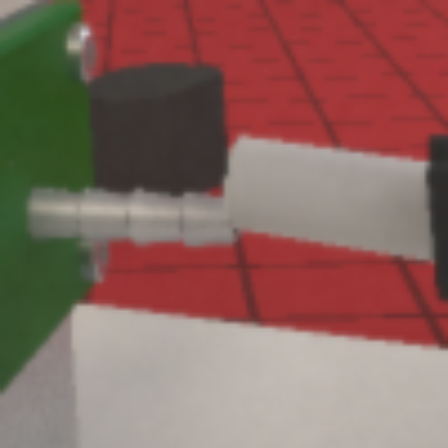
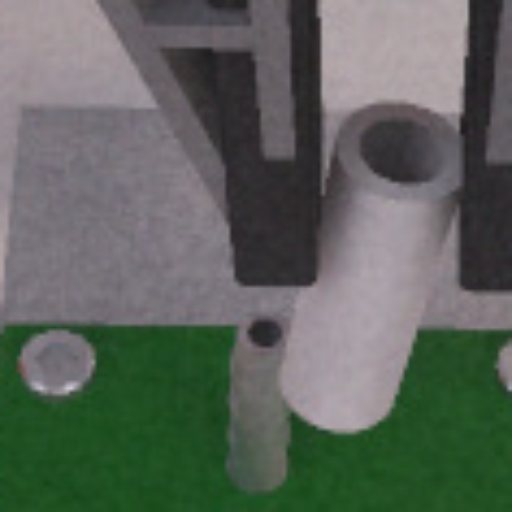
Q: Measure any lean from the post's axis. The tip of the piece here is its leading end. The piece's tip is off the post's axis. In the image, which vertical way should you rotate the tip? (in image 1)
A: Down
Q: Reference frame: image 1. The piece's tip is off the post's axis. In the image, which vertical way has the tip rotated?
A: Up
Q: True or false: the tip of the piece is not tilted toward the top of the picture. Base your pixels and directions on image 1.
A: False
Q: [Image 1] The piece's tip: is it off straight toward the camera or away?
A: Away, by 4°.
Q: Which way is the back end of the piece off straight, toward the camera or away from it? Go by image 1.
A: Toward the camera, by 4°.
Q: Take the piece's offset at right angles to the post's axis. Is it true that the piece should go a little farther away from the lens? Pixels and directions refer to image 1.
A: Yes
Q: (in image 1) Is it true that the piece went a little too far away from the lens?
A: No
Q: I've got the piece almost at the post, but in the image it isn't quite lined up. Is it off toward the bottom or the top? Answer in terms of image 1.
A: top
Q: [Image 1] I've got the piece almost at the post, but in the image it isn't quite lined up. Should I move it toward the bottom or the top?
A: bottom
